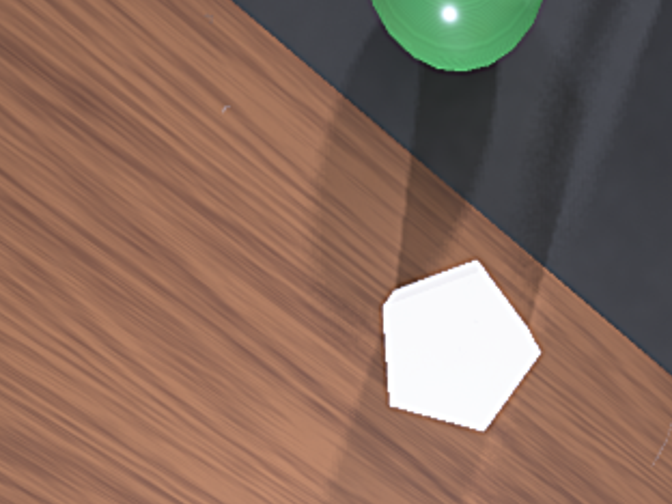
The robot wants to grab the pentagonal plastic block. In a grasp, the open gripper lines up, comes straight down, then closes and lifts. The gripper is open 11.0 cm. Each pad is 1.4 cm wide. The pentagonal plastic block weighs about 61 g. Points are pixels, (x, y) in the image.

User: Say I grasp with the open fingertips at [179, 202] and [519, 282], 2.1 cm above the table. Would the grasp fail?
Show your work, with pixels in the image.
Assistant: Way in: clear.
The fingers overlap it by 2.0 cm from their tips.
They only catch its edge, so the first finger pushes it aside.
Answer: Yes
